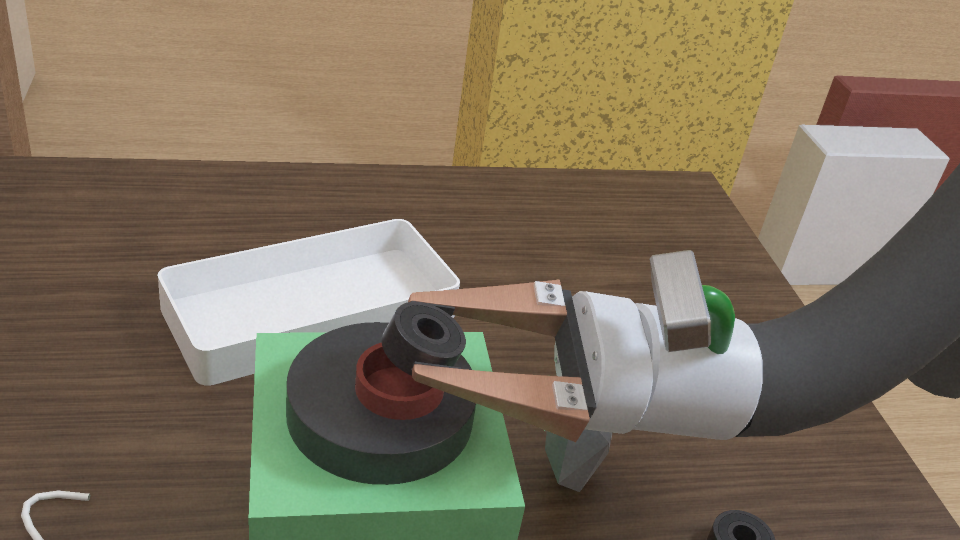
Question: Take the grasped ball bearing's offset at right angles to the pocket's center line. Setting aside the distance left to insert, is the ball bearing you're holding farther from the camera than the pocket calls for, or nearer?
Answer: Farther
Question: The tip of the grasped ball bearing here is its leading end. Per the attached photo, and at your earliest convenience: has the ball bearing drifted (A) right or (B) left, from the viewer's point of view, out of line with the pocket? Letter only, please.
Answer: A
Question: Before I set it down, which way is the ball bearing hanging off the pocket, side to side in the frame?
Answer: Right
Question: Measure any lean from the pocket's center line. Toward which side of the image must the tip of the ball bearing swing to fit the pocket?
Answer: Right
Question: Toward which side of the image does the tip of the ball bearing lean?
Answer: Left
